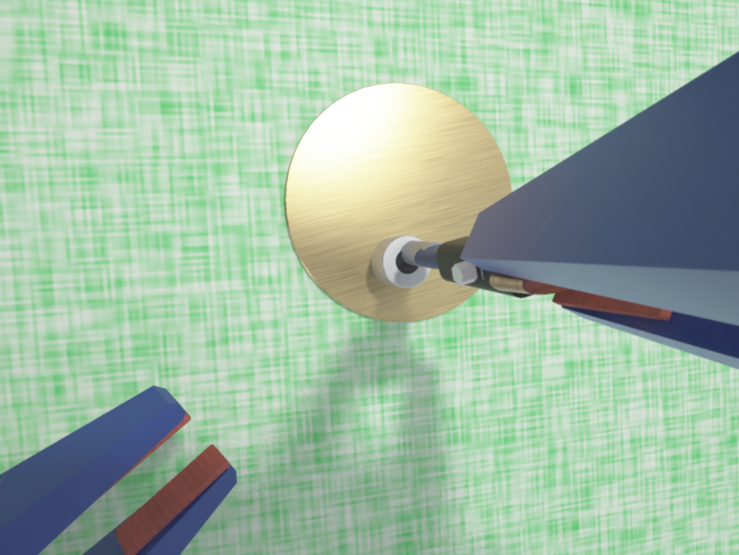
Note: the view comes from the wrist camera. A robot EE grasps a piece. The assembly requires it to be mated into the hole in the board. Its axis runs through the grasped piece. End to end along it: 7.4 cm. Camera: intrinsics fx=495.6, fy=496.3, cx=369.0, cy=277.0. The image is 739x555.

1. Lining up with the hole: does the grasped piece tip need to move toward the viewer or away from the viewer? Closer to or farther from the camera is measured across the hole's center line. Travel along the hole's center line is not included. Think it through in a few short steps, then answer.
Tip at (412, 252), hole at (407, 261)
Gap along the axis ≈ 0.6 mm
Pushed straight in, it lands at (411, 252)
Its miss has a component of 4.3 px away from the viewer
Scale that way ≈ 2.85 px/mm
Offset = 4.3 / 2.85 = 1.5 mm
Final answer: toward
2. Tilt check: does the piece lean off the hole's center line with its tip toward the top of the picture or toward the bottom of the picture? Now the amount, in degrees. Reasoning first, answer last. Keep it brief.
Tip at (412, 252)
30 mm back along its center line: (455, 258)
If it were straight, that would be at (446, 251)
The difference has a component of 7.6 px toward the bottom of the picture
At about 3.63 px/mm, that's 7.6 / 3.63 = 2.1 mm
Its rear end leans asin(2.1 / 30) = 4° that way, so its tip points toward the top of the picture
Final answer: 4° up
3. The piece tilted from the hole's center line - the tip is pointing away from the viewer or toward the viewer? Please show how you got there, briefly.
If it were straight, the piece would be seen about 18° from end-on
It's seen about 24° from end-on
Its rear end leans 24 - 18 = 6° away from the viewer, so its tip points toward the viewer
Final answer: toward
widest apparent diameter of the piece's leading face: 23 px
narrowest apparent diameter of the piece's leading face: 21 px
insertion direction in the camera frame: [-0.23, -0.03, 0.97]
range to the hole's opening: 16.6 cm
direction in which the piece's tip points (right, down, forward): [-0.32, -0.10, 0.94]
